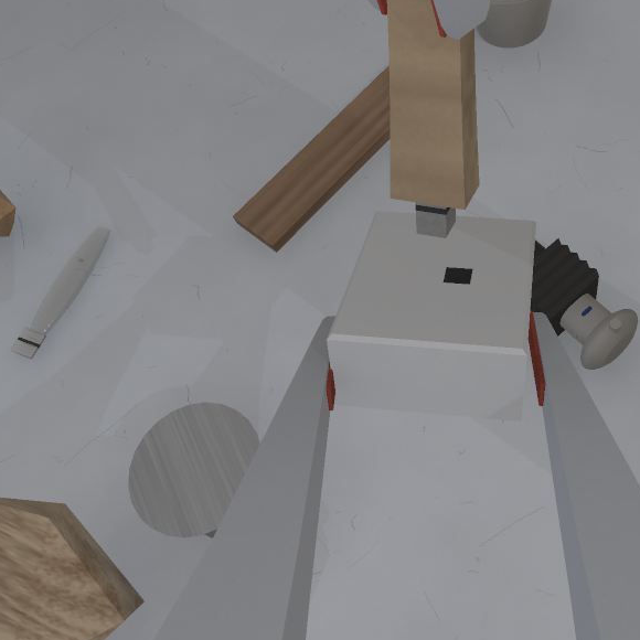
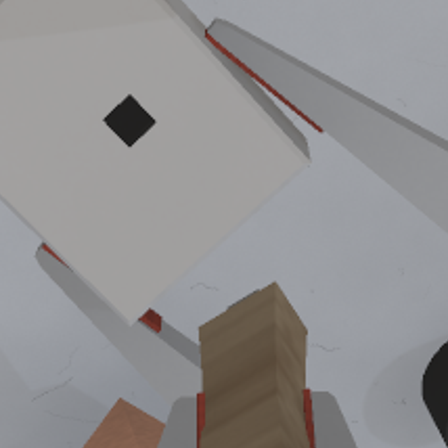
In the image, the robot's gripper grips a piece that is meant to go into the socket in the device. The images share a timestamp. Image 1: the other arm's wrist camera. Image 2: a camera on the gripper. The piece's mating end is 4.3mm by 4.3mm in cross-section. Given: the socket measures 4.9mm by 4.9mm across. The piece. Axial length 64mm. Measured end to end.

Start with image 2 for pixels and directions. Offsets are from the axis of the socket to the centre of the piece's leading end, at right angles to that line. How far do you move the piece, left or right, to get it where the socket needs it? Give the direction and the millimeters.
15.1 mm left
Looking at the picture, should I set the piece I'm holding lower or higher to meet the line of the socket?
higher
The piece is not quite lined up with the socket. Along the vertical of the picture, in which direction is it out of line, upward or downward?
Downward
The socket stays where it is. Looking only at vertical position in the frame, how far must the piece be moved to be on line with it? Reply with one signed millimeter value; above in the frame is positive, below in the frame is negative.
+17.7 mm
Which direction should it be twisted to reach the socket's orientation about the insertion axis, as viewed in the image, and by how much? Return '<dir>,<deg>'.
counterclockwise,10
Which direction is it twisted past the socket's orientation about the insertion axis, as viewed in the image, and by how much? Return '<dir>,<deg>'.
clockwise,10
